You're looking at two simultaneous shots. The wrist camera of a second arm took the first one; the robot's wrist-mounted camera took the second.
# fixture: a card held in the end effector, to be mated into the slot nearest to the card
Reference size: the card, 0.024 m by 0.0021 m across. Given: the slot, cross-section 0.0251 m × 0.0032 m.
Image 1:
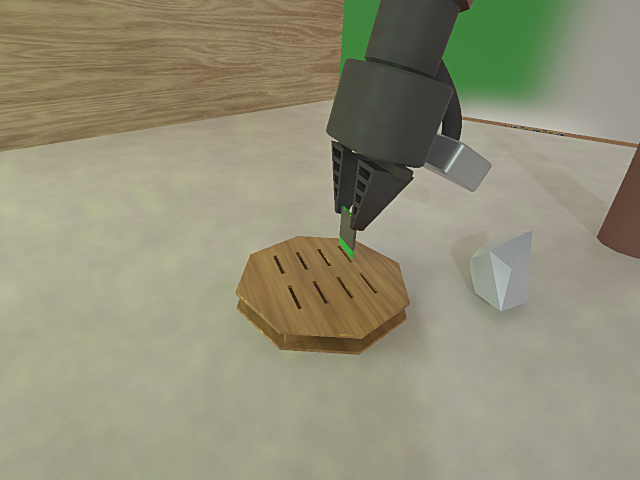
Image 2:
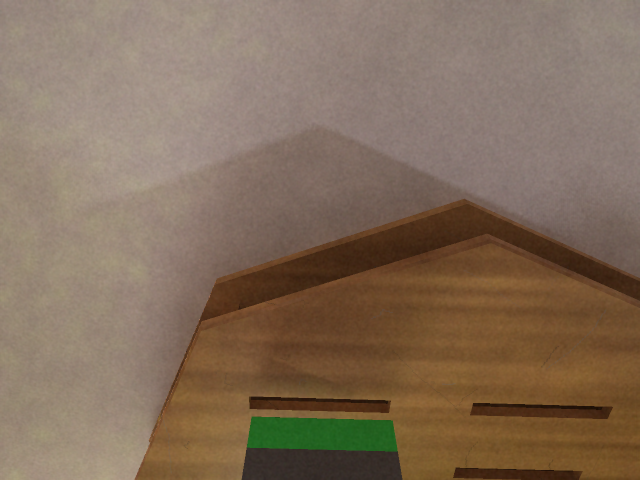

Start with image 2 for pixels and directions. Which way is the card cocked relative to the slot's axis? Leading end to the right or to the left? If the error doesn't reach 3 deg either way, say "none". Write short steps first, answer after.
Leading end at (322, 421)
10 mm back along its center line: (322, 475)
If it were straight, that would be at (322, 475)
The difference has a component of 0.1 px to the right
At about 6.55 px/mm, that's 0.1 / 6.55 = 0.0 mm
Its back end leans asin(0.0 / 10) = 0° that way
Answer: none
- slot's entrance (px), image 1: (345, 253)
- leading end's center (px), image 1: (345, 250)
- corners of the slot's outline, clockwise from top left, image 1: (337, 246), (341, 245), (354, 261), (350, 262)
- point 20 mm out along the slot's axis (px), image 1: (347, 231)
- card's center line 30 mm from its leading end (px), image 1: (349, 215)
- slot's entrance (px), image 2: (319, 404)
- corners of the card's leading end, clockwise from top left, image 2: (251, 415), (392, 419), (391, 427), (252, 424)
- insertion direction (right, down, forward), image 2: [0.00, -0.48, 0.88]
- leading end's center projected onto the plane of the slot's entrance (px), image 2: (322, 404)
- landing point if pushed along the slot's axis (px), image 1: (345, 254)
